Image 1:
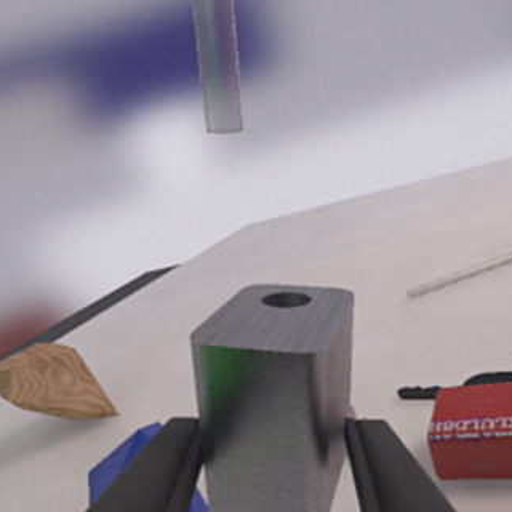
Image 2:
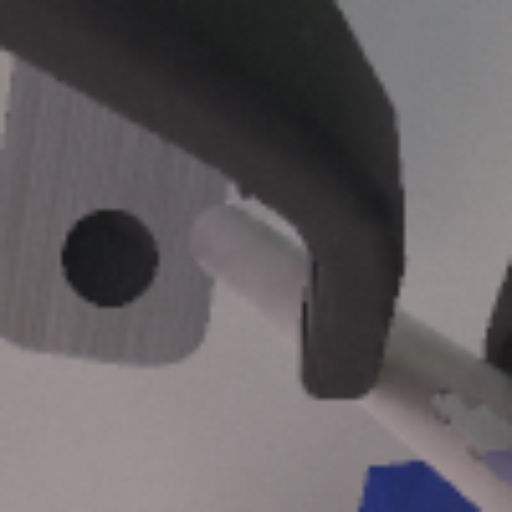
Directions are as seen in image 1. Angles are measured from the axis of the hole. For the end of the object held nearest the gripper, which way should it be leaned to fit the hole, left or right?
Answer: right

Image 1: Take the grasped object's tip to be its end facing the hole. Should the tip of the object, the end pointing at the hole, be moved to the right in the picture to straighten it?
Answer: No

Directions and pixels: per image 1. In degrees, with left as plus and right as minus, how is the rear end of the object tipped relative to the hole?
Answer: +2°

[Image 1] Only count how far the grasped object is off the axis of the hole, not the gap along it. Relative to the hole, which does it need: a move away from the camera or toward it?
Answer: toward

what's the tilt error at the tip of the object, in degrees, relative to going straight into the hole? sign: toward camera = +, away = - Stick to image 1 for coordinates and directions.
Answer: +9°

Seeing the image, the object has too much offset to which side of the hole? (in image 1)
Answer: The left

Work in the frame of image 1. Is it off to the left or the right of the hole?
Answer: left

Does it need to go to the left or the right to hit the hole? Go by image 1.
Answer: right
